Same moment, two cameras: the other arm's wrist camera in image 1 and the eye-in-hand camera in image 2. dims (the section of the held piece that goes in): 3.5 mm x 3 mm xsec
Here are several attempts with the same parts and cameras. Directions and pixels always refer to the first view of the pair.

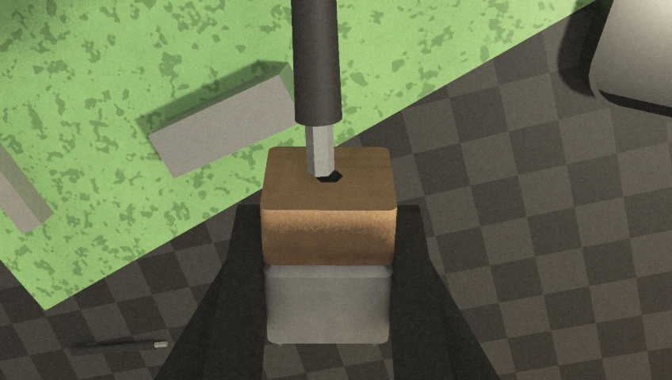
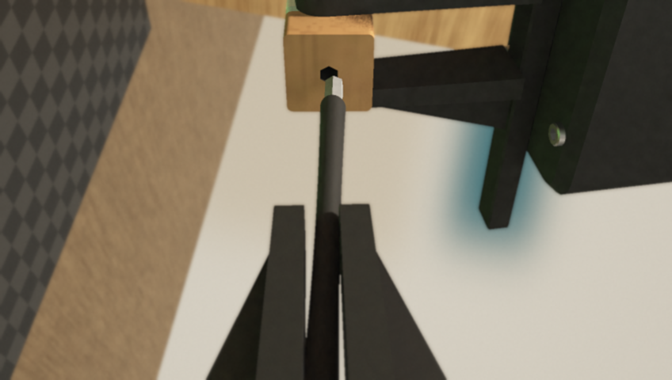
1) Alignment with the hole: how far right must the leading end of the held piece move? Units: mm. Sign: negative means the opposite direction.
1.0
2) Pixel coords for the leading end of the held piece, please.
(320, 171)
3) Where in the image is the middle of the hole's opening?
(328, 176)

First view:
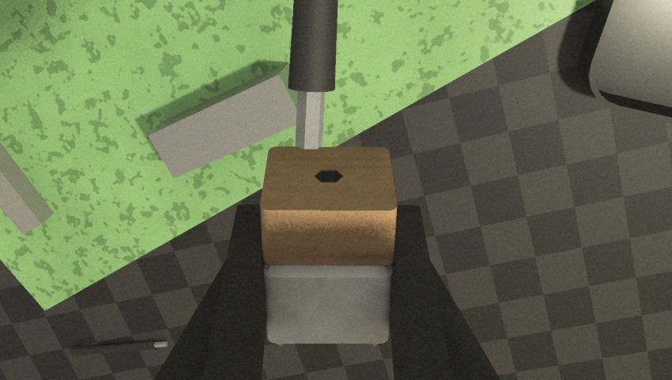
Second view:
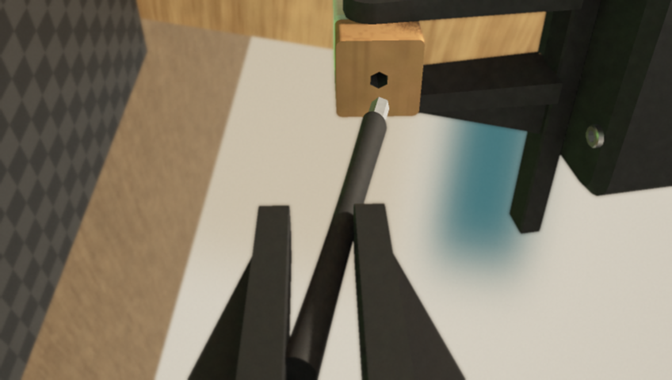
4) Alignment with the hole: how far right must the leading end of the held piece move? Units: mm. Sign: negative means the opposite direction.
2.6
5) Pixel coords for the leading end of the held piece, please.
(308, 146)
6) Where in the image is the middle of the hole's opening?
(328, 176)

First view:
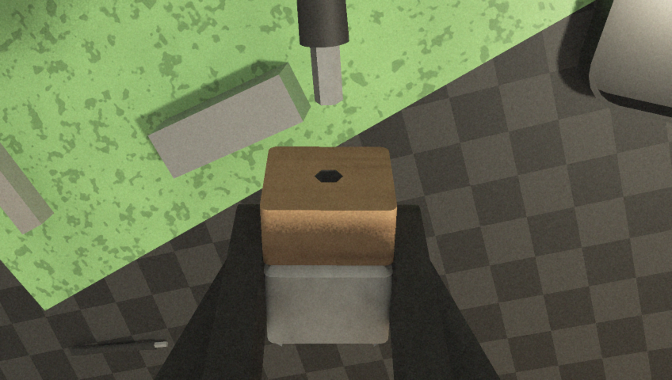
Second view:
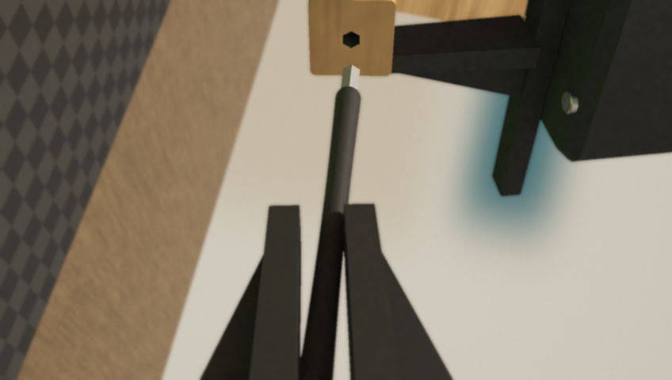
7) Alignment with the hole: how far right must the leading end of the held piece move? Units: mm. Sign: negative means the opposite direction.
0.0
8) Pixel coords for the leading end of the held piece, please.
(328, 100)
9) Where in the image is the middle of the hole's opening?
(328, 176)
